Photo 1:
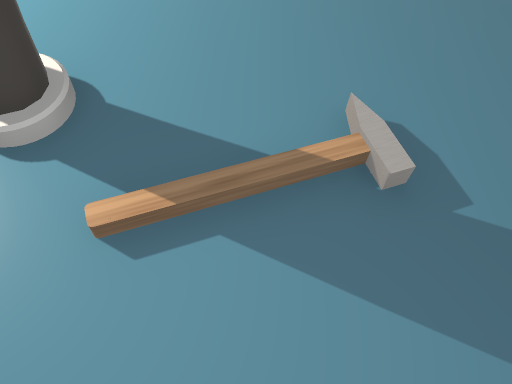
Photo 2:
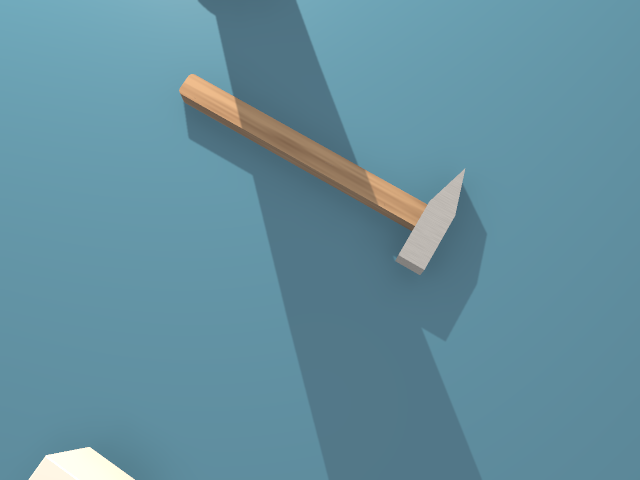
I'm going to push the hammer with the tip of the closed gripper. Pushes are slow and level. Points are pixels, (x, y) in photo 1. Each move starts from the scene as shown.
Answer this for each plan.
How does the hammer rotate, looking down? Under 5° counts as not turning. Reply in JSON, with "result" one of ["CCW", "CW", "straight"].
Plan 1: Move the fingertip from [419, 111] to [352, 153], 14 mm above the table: {"result": "straight"}
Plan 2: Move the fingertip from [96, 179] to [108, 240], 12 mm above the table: {"result": "CCW"}
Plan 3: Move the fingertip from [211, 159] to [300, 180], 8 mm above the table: {"result": "CCW"}
